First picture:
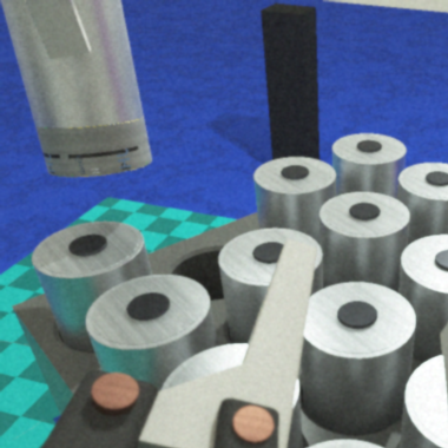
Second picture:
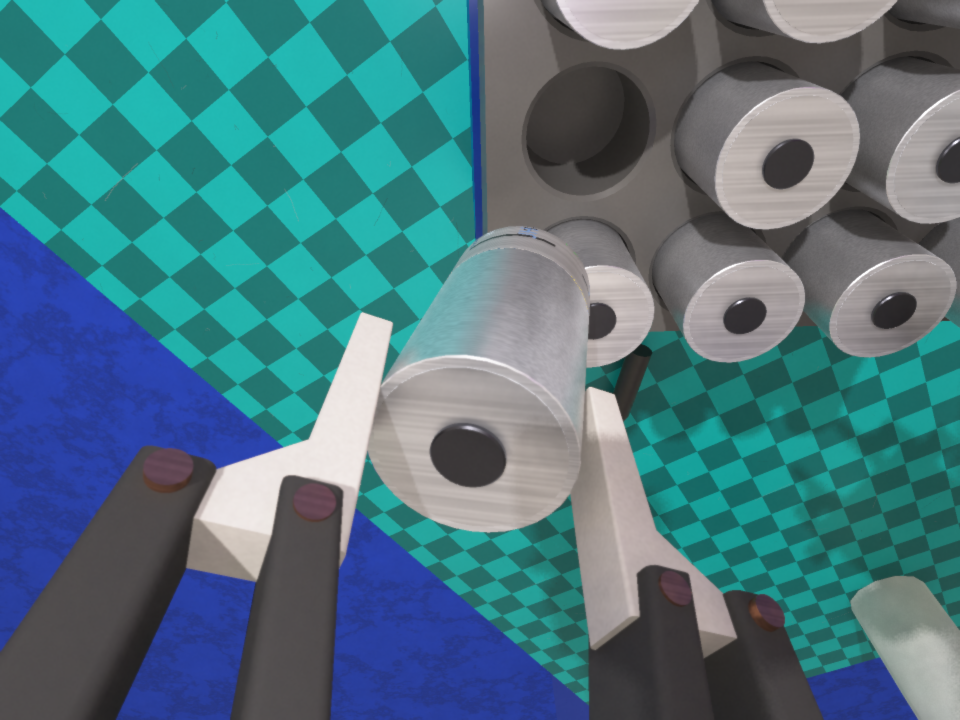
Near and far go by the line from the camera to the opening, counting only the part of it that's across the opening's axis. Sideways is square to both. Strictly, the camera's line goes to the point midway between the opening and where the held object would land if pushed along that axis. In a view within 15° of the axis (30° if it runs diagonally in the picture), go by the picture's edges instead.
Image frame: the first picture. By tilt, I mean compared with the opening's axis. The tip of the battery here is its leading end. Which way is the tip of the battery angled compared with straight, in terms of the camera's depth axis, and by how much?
Toward the camera, 13°

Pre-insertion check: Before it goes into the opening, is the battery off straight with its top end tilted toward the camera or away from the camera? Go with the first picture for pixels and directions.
Its top end is tilted 13° away from the camera.

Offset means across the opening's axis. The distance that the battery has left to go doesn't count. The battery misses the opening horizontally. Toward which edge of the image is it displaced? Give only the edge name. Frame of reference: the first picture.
left

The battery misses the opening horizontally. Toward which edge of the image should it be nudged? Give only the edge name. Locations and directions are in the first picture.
right

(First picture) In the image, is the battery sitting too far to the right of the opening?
No
